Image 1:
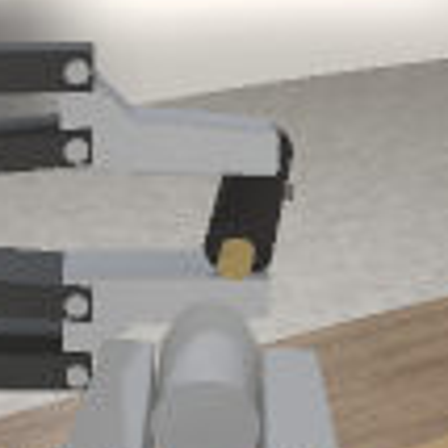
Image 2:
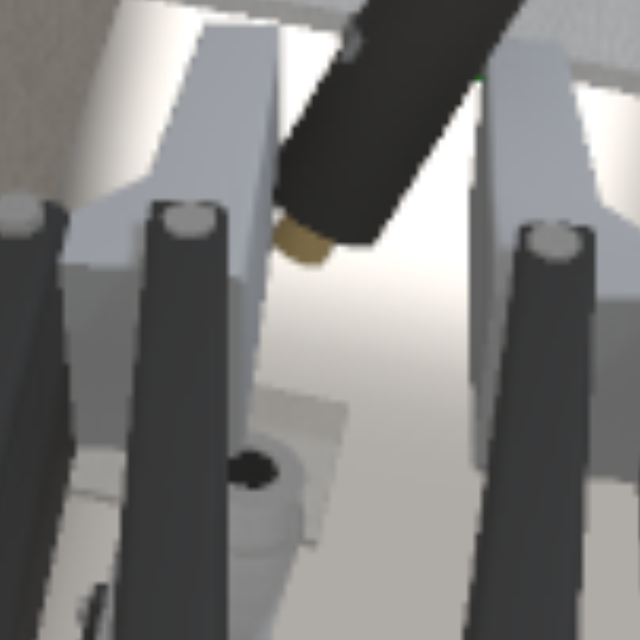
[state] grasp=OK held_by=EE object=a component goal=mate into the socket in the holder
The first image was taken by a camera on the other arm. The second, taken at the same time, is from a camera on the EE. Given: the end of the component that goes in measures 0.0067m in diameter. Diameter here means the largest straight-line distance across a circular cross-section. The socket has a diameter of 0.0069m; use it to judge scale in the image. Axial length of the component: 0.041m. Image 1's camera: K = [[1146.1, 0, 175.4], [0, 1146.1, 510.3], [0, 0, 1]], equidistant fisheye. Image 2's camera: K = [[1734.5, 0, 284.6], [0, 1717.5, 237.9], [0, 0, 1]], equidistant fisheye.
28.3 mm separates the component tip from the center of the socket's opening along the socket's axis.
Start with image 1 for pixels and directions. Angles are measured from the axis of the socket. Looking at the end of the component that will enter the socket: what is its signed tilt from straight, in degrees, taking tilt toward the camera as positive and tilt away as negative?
-15°
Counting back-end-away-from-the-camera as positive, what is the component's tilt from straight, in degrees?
-15 degrees
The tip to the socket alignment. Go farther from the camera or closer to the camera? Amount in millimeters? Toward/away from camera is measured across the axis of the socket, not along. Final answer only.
closer, 1.1 mm
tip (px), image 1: [233, 268]
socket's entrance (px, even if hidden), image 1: [210, 335]
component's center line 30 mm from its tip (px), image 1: [254, 178]
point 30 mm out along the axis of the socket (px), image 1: [214, 259]
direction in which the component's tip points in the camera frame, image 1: [-0.19, 0.79, -0.58]
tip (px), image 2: [296, 250]
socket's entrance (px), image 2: [247, 467]
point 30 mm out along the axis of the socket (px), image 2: [306, 258]
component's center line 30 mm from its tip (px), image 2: [433, 19]
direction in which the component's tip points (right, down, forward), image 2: [-0.47, 0.80, 0.38]
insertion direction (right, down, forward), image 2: [-0.22, 0.82, 0.53]
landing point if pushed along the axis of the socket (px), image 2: [241, 444]
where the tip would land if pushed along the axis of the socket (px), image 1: [232, 341]
